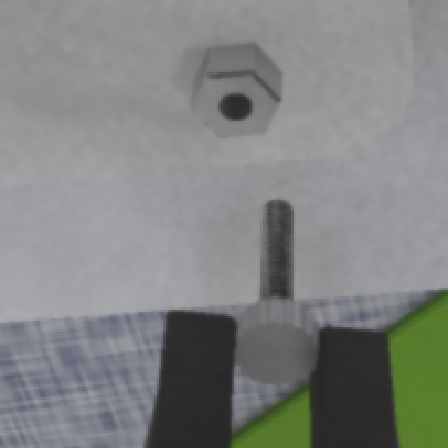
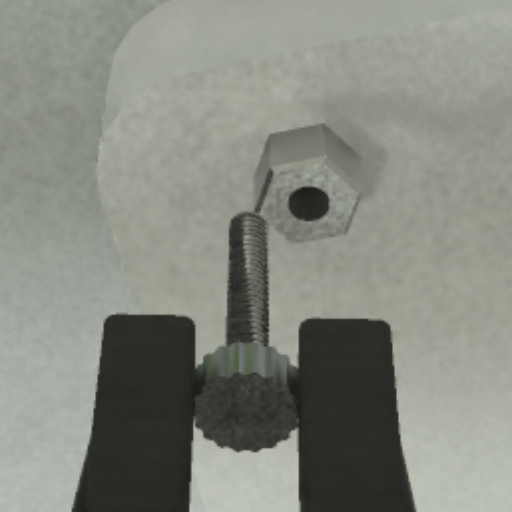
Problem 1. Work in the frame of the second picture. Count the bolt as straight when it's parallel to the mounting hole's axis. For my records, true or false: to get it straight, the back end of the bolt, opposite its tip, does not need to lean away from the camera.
True
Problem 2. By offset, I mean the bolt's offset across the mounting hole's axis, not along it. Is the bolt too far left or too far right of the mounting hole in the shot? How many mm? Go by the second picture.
Left, 5 mm
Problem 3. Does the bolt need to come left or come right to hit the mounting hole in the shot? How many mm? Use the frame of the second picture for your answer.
Right, 5 mm
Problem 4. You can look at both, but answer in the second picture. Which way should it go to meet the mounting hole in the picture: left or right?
Right
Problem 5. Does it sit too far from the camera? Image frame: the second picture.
No.
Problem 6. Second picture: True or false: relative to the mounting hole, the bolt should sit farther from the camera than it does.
True
